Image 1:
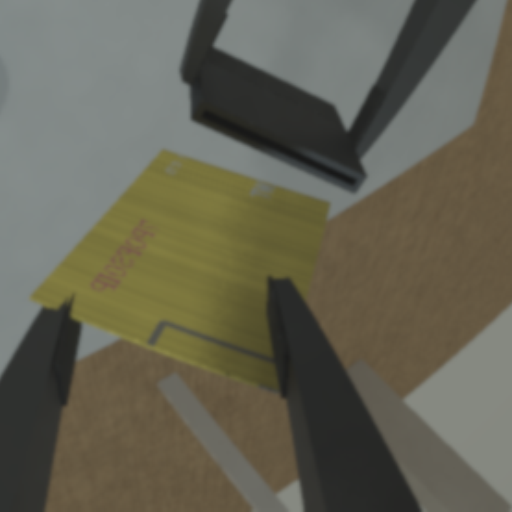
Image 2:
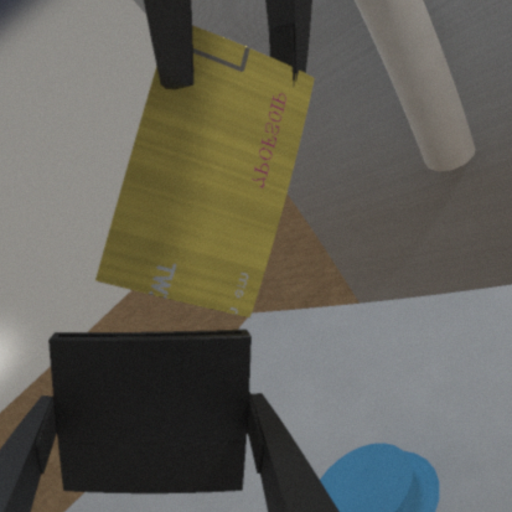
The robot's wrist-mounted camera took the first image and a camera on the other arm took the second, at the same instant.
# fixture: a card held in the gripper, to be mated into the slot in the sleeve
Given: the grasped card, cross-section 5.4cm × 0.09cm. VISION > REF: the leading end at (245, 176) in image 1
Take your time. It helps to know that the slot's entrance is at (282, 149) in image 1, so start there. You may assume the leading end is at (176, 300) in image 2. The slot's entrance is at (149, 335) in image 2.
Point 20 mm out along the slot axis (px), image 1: (291, 182)
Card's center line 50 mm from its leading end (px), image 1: (200, 259)
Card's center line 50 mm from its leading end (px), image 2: (220, 149)
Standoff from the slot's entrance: 8.3 mm
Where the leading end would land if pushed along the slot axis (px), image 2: (177, 325)
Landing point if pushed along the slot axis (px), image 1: (243, 163)
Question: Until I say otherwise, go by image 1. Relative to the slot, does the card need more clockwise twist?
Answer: Yes.
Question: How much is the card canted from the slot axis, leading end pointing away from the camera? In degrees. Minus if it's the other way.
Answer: 9.4
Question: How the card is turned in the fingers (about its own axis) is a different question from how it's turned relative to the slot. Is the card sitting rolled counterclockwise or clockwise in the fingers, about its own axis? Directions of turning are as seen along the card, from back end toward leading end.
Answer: Clockwise
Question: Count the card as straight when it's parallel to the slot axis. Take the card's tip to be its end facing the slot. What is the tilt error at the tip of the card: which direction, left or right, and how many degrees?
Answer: Right, 15.3°
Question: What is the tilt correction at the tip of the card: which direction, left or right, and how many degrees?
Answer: Left, 15.3°
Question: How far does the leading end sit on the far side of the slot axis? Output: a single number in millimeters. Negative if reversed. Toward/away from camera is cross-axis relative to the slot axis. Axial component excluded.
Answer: 1.7
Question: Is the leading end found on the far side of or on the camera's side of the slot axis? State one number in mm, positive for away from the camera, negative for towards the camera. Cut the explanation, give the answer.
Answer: 1.7
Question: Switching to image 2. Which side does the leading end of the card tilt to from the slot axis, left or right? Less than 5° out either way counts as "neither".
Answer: Left
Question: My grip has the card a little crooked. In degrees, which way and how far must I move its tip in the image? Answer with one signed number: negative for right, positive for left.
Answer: -17.6°
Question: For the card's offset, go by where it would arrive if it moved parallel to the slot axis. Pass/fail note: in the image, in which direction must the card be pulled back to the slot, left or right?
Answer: Left
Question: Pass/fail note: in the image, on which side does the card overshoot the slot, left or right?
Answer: Right
